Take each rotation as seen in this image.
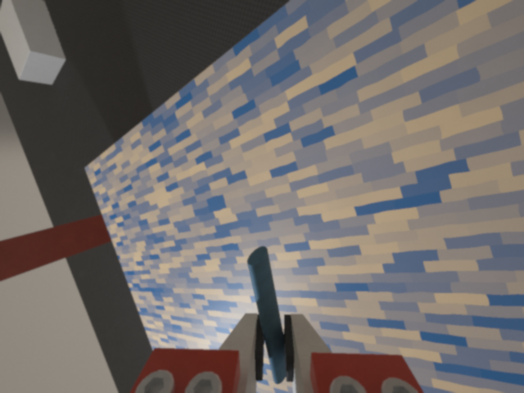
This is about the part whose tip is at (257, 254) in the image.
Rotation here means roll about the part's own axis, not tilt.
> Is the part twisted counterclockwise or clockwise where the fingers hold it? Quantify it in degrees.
clockwise, 21 deg
